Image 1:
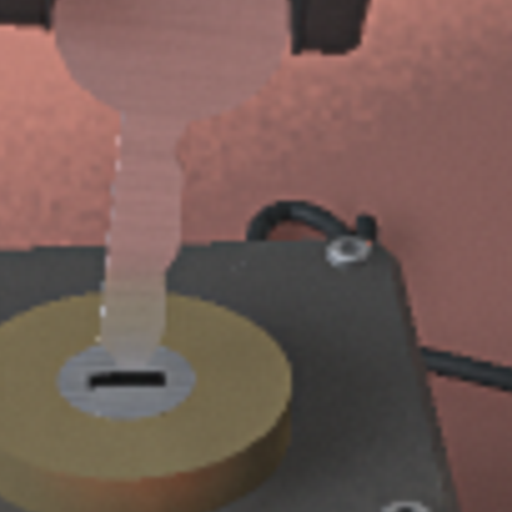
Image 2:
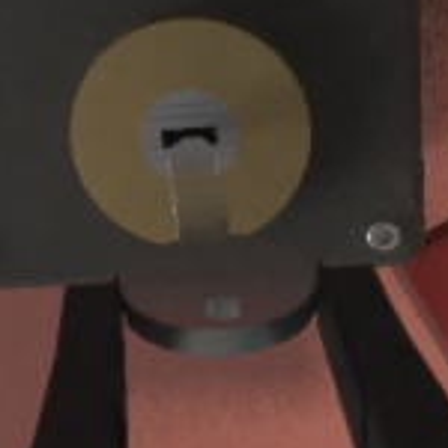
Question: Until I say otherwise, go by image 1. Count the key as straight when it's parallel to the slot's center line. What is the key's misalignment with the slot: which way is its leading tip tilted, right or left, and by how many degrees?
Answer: Left, 6 degrees
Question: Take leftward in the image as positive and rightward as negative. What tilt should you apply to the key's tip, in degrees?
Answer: -6°
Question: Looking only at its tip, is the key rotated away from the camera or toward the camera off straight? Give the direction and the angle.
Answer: Away from the camera, 6°
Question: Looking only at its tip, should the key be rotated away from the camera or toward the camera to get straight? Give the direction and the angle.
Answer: Toward the camera, 6°
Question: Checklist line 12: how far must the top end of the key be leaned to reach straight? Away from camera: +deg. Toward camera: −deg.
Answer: 6°
